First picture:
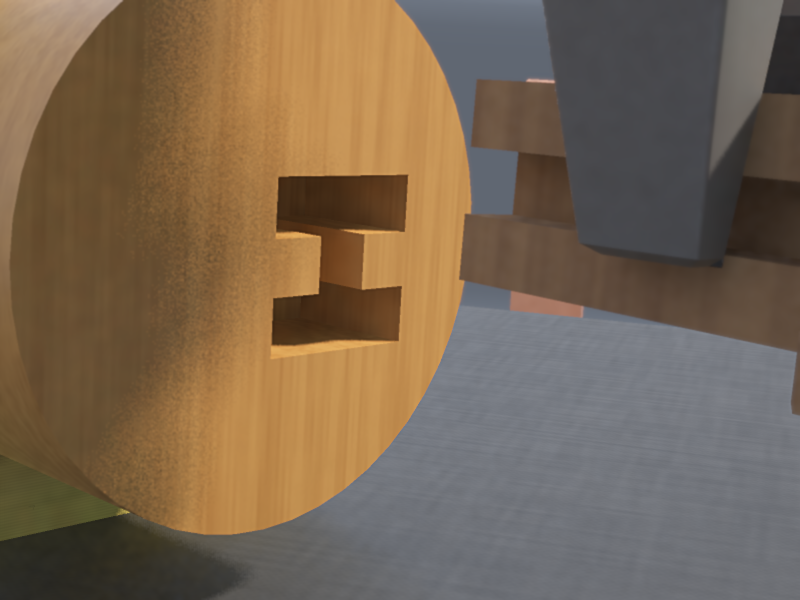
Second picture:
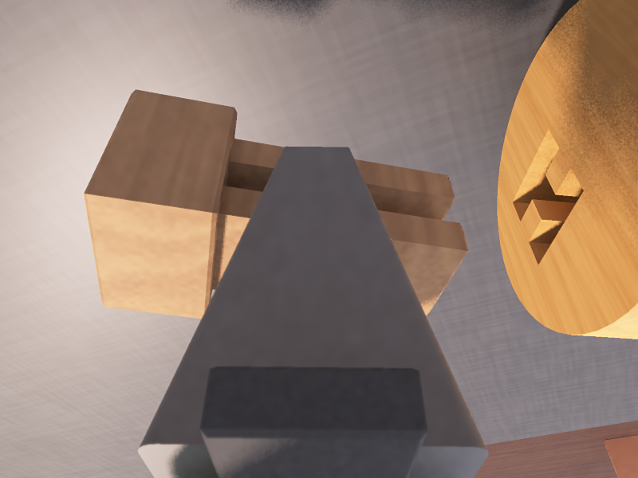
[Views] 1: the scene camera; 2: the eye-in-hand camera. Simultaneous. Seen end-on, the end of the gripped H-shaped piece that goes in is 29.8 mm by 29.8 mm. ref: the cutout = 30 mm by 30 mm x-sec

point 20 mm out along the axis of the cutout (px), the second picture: [480, 191]
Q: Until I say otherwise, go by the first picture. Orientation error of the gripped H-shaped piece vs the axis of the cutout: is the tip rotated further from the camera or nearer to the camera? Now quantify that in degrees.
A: further, 6 deg
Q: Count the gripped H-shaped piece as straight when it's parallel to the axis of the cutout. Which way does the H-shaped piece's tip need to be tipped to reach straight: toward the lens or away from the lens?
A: Toward the lens, by 6°.
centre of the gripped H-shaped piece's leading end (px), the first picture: [532, 182]
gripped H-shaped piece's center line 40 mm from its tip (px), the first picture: [745, 209]
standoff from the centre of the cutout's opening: 33.2 mm
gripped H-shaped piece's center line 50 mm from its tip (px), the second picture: [271, 221]
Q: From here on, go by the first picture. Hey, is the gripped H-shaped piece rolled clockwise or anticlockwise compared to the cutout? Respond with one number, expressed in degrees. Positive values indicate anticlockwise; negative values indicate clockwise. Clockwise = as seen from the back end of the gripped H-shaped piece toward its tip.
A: -2
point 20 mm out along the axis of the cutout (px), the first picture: [427, 280]
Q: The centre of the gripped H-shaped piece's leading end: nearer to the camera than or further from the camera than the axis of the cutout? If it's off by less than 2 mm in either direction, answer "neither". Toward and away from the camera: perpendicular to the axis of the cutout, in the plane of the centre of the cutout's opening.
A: further
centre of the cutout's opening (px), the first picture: [341, 263]
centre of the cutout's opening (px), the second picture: [543, 197]
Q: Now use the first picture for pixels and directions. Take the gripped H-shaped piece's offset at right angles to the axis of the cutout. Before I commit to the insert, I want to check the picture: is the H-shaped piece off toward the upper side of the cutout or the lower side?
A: It's off toward the upper side in the picture.
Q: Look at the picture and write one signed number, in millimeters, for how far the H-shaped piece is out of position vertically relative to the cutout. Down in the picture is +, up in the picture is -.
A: -17.8 mm
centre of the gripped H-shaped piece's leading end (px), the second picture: [440, 246]
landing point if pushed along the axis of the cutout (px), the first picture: [382, 164]
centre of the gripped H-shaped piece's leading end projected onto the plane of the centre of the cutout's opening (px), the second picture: [548, 255]
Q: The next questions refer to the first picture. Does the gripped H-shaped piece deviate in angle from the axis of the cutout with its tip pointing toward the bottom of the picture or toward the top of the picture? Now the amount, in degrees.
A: up, 1 deg
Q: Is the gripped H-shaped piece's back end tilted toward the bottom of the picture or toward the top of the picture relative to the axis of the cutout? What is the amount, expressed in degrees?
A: down, 1 deg
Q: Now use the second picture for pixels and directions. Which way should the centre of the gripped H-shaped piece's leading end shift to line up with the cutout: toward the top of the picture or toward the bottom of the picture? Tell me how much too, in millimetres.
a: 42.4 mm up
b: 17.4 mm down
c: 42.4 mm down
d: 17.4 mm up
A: d
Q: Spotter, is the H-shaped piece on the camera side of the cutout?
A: Yes
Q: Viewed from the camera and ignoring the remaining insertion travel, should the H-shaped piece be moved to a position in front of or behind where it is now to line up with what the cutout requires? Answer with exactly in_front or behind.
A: behind
